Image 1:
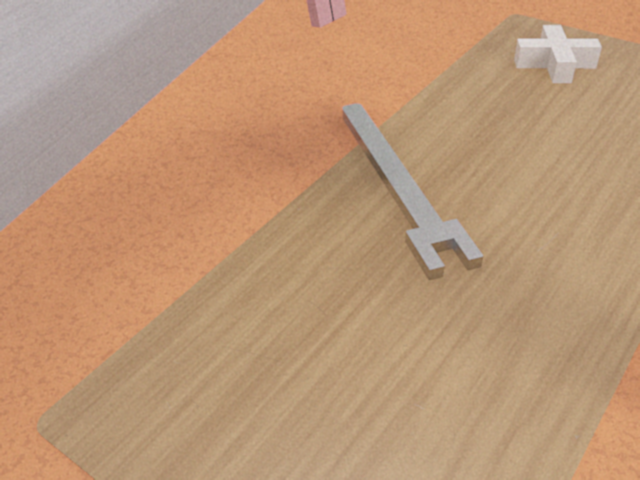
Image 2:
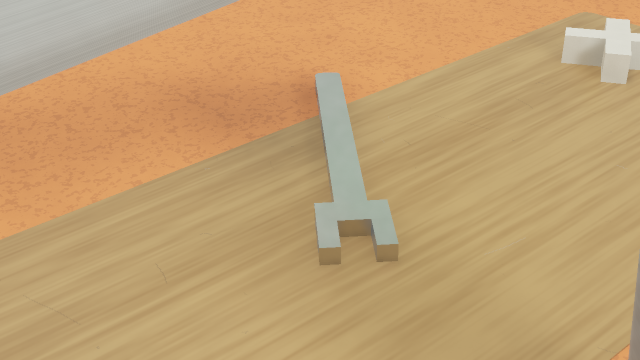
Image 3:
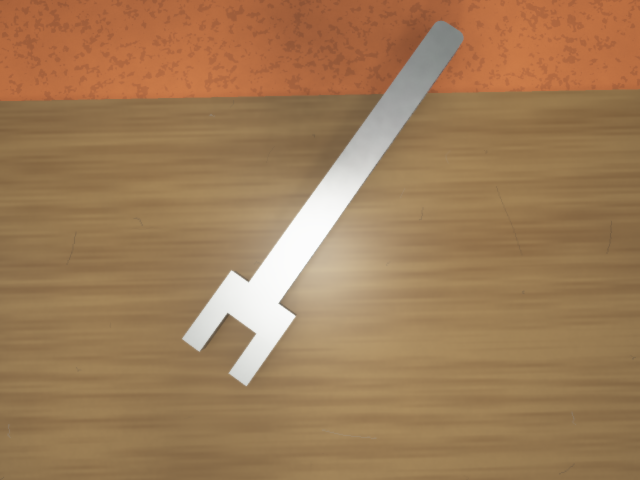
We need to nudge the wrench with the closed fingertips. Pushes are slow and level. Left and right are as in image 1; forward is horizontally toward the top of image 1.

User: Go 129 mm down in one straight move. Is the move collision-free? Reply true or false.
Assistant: false
